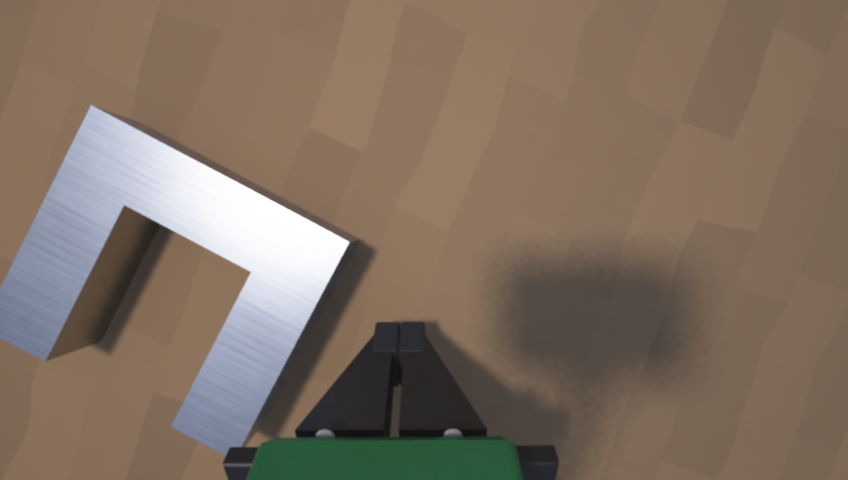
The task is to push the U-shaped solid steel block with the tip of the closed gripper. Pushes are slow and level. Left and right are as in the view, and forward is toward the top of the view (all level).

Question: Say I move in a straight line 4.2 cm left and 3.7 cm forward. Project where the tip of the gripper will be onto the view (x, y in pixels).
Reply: (295, 246)

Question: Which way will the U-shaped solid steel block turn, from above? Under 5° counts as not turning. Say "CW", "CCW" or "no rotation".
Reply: CCW

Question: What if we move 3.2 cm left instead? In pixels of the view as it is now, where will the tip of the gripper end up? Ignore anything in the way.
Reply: (320, 338)

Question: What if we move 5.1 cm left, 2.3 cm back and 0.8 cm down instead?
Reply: (281, 388)
